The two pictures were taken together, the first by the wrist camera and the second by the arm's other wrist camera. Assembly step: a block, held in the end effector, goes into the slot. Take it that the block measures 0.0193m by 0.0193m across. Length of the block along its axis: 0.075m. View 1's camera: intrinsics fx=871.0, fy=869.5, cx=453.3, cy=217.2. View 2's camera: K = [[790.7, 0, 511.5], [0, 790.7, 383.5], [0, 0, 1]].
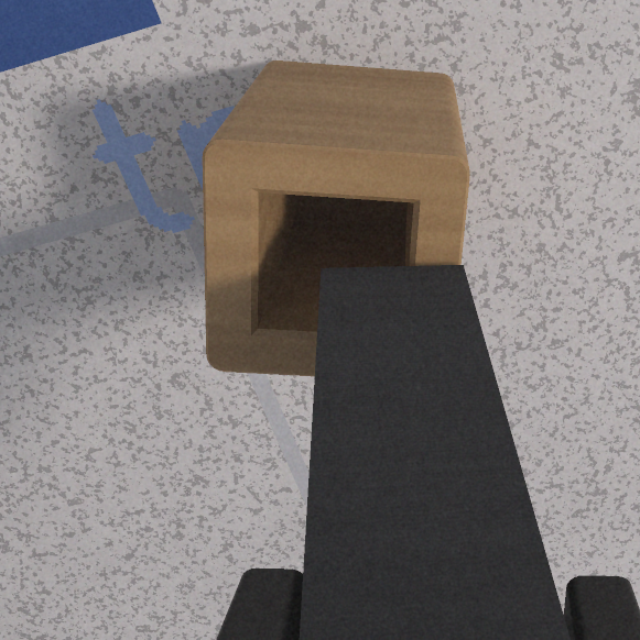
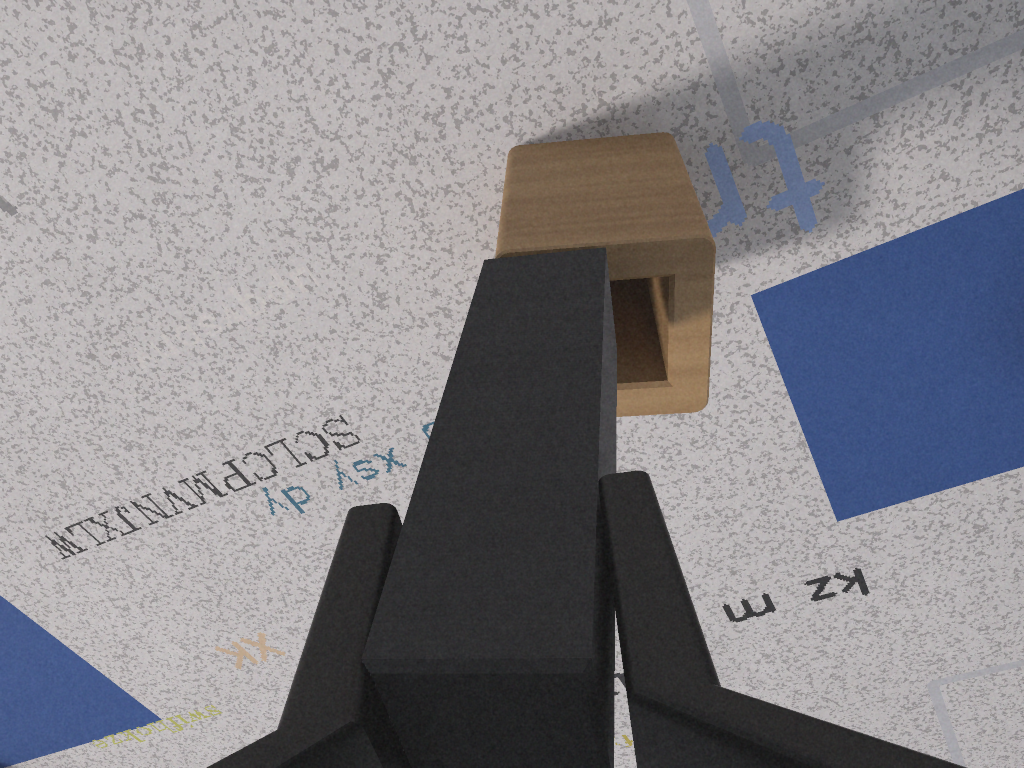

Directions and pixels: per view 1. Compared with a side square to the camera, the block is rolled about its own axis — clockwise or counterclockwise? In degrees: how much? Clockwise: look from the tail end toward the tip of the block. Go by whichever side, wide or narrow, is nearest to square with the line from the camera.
5° clockwise
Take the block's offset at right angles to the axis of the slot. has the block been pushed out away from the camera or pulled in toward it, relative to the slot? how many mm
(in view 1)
pushed out away from the camera, 7.2 mm
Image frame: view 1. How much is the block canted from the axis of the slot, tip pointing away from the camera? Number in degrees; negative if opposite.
0
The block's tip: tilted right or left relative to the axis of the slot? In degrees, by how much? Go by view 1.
4° left
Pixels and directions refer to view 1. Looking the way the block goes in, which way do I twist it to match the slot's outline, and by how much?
Clockwise, 3°
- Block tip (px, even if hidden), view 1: [392, 325]
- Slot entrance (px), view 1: [333, 269]
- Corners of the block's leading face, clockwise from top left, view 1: [327, 270], [456, 267], [452, 376], [330, 381]
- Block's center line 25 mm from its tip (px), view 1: [403, 434]
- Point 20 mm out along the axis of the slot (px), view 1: [318, 343]
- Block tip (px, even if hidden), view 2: [552, 304]
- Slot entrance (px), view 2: [607, 337]
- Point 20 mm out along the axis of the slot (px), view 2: [615, 409]
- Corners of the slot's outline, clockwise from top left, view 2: [541, 288], [669, 278], [668, 383], [550, 390]
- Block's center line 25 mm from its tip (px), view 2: [540, 394]
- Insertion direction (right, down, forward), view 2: [0.04, -0.58, 0.81]
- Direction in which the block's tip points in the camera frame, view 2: [0.11, -0.58, 0.81]
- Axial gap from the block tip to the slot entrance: 0.9 mm
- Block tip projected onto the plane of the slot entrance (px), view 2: [552, 301]
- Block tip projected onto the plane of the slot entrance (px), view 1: [392, 322]
